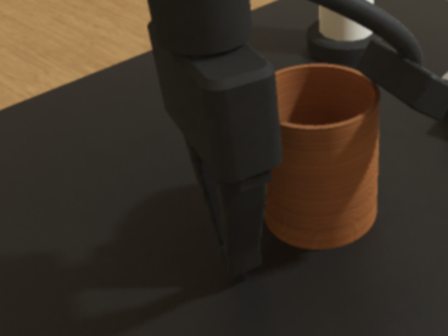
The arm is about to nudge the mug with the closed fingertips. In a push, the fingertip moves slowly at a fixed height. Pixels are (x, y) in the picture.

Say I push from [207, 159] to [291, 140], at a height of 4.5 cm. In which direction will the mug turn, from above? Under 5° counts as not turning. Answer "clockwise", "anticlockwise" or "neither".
clockwise

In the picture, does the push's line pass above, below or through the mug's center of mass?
Above it

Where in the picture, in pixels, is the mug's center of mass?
[310, 165]

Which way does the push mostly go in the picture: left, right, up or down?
right
